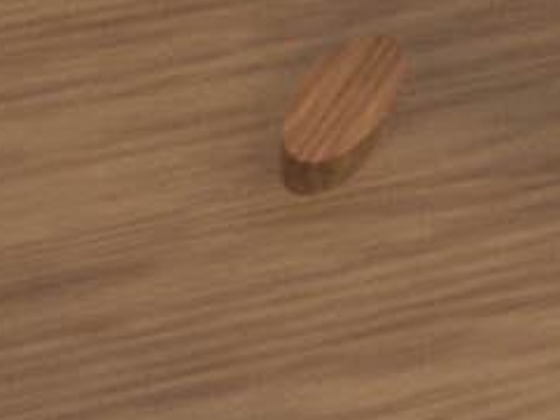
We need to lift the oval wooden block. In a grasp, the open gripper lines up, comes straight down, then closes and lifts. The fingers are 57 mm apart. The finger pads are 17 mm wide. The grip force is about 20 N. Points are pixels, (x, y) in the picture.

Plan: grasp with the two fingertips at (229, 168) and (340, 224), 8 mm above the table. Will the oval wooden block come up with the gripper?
No.
